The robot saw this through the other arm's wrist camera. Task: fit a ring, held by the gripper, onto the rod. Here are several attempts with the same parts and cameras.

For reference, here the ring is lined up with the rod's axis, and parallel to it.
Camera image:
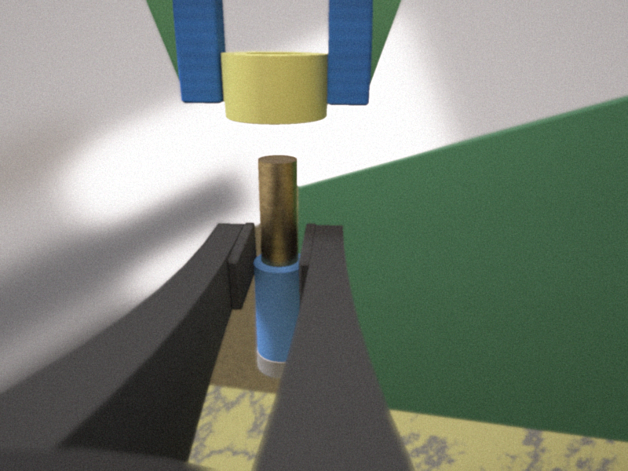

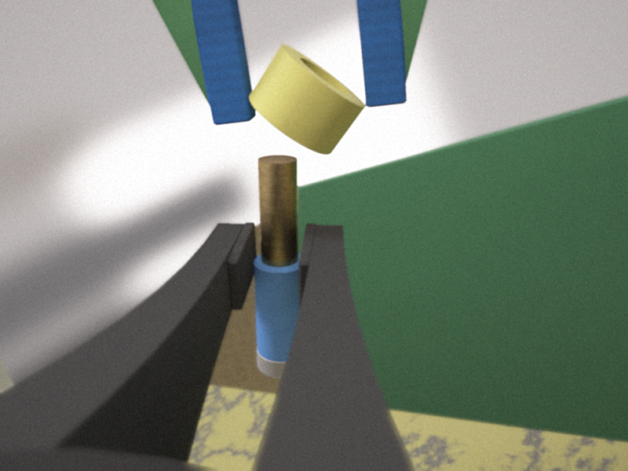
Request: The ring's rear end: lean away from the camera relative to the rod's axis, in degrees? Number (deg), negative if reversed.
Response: -7

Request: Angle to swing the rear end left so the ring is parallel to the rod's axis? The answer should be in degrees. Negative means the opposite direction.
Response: 34

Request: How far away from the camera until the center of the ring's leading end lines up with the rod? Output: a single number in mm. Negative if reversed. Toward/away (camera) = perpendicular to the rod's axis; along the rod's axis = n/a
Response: -2.6
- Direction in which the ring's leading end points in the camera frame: [-0.57, 0.73, 0.37]
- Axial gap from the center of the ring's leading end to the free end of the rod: 6.8 mm

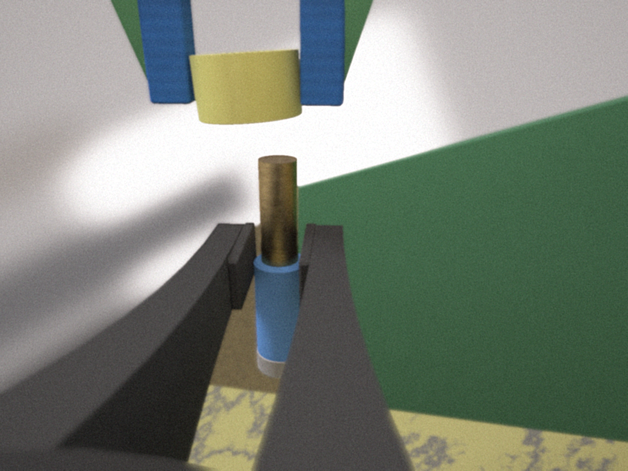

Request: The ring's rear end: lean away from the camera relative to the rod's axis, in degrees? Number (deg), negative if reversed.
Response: 1

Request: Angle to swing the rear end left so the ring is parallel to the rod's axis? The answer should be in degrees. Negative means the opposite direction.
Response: -3

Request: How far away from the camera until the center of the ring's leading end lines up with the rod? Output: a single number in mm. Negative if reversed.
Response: 1.7
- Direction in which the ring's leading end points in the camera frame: [0.06, 0.93, 0.36]
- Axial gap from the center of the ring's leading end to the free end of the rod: 9.3 mm

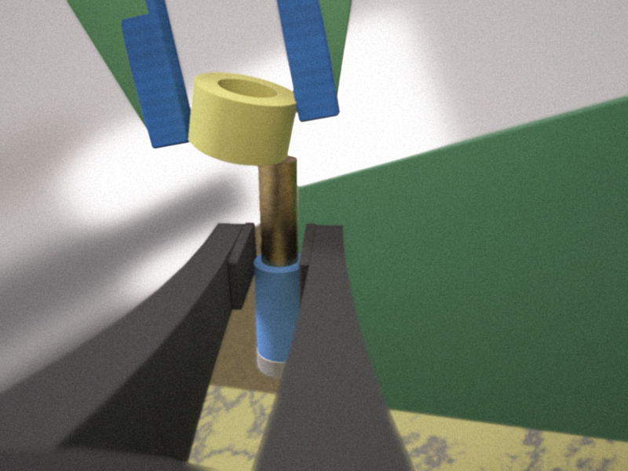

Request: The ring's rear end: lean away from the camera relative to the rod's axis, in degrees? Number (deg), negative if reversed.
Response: -9

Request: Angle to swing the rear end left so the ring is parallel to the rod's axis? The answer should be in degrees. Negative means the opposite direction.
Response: 11

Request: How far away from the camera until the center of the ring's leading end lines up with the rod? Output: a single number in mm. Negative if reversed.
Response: -1.4
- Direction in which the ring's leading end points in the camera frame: [-0.21, 0.85, 0.48]
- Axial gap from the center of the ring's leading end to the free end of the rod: 2.7 mm

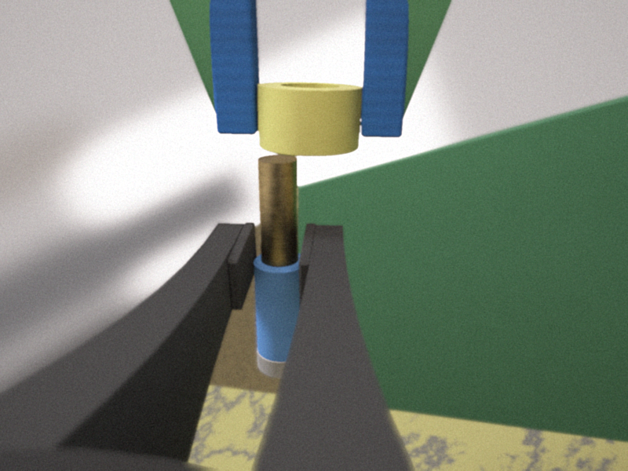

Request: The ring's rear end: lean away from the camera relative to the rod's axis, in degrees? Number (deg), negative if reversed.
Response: 1

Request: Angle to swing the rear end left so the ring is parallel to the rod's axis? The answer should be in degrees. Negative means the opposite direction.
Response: 1

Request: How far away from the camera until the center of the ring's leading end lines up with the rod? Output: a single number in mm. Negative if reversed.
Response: 0.6
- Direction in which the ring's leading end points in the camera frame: [-0.02, 0.93, 0.36]
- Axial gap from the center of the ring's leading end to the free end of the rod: 2.8 mm
